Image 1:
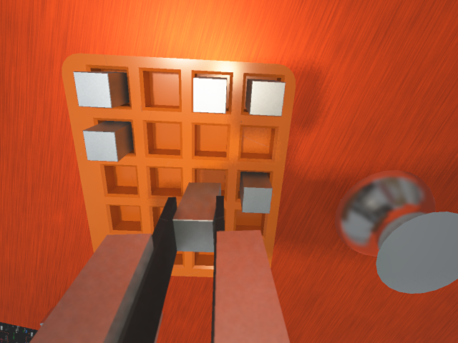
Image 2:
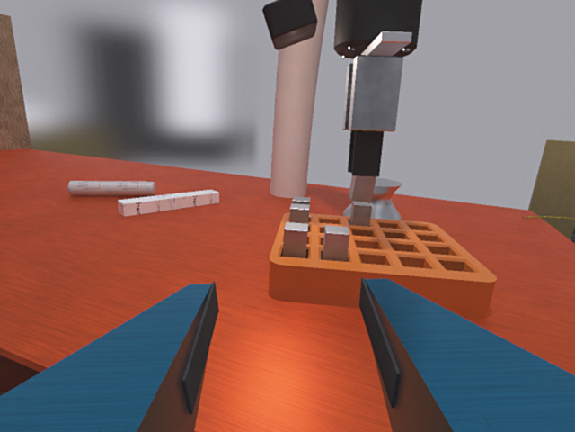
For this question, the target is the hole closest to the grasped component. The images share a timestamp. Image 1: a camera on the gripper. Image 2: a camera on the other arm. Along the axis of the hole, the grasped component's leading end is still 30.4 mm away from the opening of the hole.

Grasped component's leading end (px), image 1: (205, 196)
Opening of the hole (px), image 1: (209, 185)
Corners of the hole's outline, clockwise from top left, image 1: (194, 170), (225, 171), (224, 199), (194, 198)
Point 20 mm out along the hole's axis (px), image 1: (207, 199)
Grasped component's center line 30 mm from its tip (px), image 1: (195, 230)
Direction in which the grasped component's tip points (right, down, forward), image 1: [0.06, -0.42, 0.91]
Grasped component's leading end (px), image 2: (359, 199)
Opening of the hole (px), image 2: (363, 232)
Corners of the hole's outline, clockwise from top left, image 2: (351, 227), (373, 229), (377, 236), (353, 234)
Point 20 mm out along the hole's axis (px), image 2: (366, 210)
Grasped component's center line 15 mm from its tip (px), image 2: (362, 182)
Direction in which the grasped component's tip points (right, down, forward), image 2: [-0.11, 0.93, 0.35]
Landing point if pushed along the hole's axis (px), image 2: (355, 231)
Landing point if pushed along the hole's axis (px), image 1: (209, 175)

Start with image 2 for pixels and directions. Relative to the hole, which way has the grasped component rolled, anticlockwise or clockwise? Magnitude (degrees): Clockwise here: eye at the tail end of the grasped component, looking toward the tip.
Anticlockwise, 4°

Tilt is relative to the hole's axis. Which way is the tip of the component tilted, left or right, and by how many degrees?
Left, 4 degrees

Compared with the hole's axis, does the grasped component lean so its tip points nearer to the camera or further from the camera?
Further

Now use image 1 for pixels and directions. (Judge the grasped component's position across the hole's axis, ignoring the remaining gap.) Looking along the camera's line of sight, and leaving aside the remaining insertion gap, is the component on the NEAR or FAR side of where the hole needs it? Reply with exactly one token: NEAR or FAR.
NEAR
